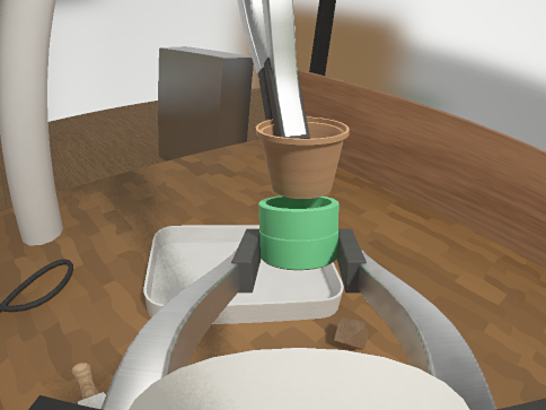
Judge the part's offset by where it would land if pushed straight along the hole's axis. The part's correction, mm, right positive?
-1.3 mm

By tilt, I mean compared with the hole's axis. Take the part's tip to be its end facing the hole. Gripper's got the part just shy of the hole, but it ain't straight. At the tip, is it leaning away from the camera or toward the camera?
Away
